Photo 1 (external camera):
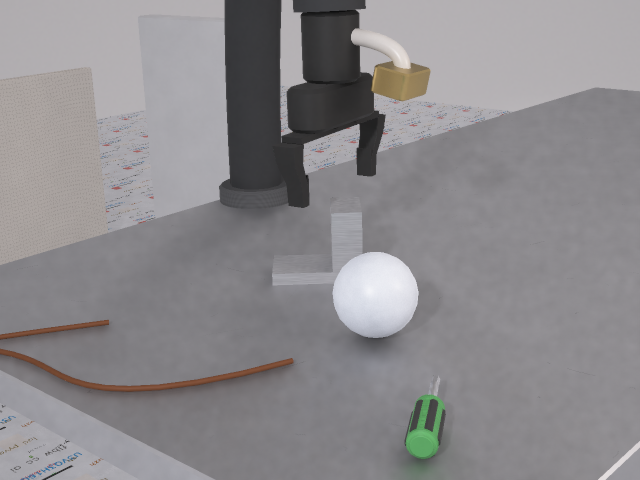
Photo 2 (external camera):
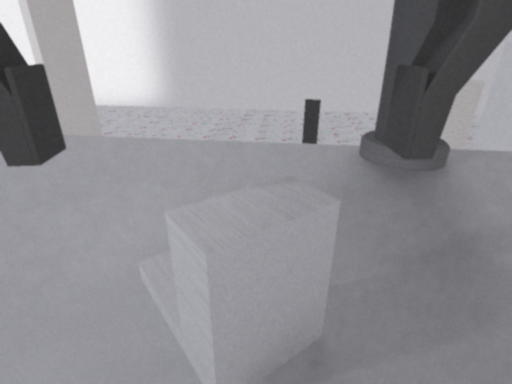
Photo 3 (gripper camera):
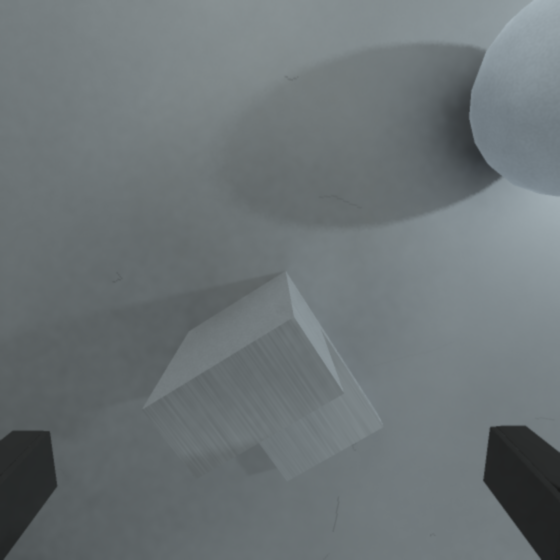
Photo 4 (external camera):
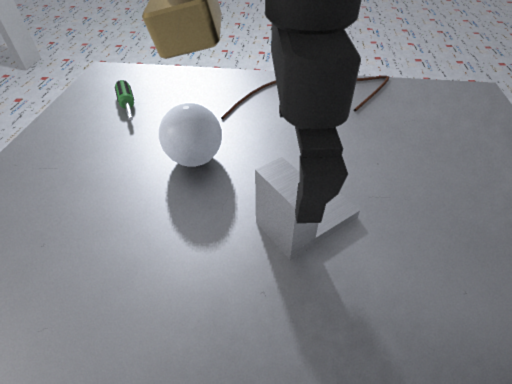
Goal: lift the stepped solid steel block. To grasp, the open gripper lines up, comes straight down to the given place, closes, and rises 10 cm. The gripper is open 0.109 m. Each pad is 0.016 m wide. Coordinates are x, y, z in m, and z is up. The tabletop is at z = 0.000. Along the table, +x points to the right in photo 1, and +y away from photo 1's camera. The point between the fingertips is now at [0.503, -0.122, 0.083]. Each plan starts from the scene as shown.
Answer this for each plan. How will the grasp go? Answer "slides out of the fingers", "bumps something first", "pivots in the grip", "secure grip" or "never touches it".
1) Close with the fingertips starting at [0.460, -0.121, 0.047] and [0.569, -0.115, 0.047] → secure grip
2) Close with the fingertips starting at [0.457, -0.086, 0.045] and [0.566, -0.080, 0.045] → never touches it
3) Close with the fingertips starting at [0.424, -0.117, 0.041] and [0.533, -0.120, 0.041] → secure grip
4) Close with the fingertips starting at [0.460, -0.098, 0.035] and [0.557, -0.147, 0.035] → pivots in the grip
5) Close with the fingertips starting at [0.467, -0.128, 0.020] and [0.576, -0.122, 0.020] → secure grip
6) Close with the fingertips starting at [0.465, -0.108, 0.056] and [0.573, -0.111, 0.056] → secure grip
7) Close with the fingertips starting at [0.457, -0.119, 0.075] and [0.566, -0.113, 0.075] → never touches it
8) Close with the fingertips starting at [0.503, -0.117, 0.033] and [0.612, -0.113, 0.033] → bumps something first
